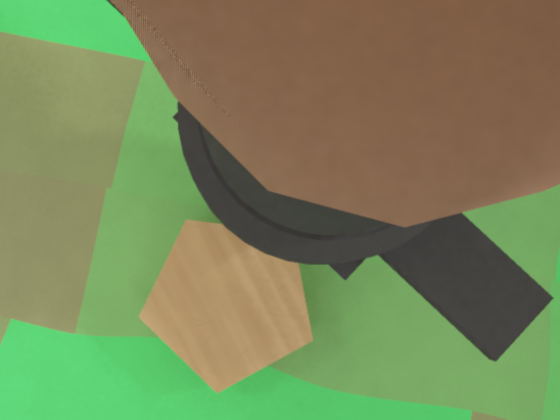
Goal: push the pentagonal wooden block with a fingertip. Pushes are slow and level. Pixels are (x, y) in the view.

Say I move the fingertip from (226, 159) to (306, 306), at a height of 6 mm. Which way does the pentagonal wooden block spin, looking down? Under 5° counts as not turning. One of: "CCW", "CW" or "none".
CW
